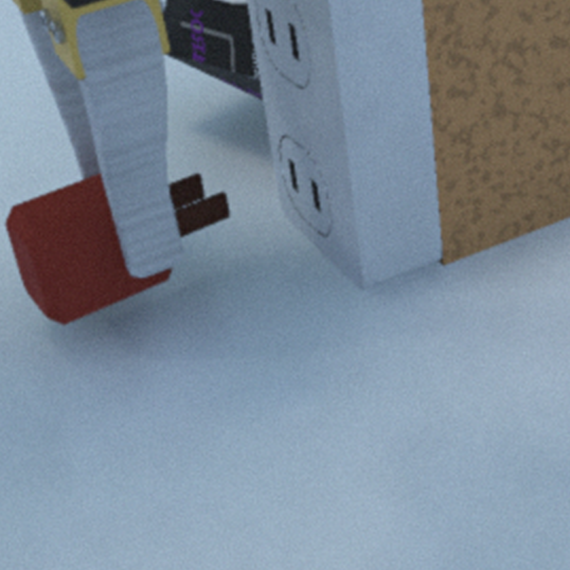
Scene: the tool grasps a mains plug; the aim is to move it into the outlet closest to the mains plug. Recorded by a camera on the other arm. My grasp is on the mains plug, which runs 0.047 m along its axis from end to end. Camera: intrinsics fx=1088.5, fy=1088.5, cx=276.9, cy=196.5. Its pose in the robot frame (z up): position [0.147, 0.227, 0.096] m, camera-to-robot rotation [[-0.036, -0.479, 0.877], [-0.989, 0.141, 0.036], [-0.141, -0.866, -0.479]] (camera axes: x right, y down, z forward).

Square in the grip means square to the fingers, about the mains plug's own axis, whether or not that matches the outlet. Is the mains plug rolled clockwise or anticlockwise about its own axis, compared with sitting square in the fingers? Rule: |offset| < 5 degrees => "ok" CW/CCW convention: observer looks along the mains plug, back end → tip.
ok
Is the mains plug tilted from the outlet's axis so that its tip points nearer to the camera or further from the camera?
Further
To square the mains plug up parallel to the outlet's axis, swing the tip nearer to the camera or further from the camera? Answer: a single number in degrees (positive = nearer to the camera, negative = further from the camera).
6
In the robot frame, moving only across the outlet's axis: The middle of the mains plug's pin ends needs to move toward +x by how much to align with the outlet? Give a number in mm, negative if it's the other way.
-3.2
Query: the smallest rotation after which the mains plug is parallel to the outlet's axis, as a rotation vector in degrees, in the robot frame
[0, 0, -7]
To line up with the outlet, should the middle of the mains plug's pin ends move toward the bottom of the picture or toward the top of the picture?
Down
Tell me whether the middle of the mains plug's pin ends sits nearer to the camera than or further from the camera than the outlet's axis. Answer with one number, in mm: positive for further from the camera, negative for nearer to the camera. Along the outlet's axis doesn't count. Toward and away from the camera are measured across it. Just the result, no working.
1.2
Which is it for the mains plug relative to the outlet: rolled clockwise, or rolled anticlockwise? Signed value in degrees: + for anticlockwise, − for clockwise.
0
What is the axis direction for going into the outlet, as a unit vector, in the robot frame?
[0.38, -0.93, 0.00]
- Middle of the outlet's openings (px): (304, 185)
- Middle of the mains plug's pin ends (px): (214, 194)
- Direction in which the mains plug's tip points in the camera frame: [0.85, -0.35, 0.39]
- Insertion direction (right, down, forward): [0.90, -0.31, 0.30]
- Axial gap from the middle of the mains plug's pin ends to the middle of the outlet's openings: 21.3 mm
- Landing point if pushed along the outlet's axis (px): (296, 166)
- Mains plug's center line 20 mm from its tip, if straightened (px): (134, 221)
